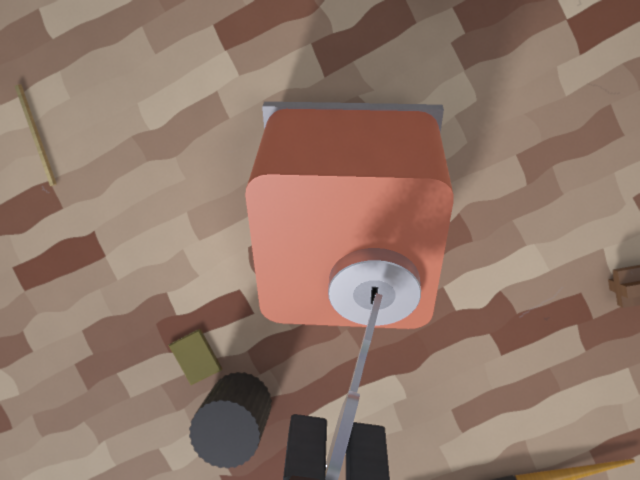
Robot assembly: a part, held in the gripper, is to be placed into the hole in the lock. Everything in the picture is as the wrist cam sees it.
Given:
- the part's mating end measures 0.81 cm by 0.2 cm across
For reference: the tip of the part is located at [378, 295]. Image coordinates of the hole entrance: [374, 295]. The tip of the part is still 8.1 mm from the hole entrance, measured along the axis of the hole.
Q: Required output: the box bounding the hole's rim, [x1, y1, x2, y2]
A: [370, 286, 378, 304]
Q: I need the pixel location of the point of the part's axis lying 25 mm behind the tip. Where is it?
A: [358, 371]
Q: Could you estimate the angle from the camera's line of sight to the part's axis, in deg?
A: 63 degrees
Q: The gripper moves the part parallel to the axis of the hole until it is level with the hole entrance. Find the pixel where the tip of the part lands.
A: [378, 277]
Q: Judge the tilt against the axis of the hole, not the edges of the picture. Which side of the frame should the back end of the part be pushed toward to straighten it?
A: Right
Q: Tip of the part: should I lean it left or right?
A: Left.
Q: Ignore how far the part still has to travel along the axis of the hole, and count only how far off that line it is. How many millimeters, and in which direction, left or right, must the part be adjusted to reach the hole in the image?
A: 1.5 mm, left
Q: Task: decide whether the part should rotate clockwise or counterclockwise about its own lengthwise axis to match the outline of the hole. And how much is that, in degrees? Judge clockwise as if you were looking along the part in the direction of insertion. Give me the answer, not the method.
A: Counterclockwise, 8 degrees
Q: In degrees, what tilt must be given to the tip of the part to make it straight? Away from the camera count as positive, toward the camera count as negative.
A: +16°
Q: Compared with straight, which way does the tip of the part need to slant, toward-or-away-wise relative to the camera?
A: Away from the camera
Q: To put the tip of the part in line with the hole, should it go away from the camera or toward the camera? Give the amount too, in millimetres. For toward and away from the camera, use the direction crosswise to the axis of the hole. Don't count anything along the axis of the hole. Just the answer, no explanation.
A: Away, 8.3 mm
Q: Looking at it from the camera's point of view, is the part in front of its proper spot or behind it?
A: front
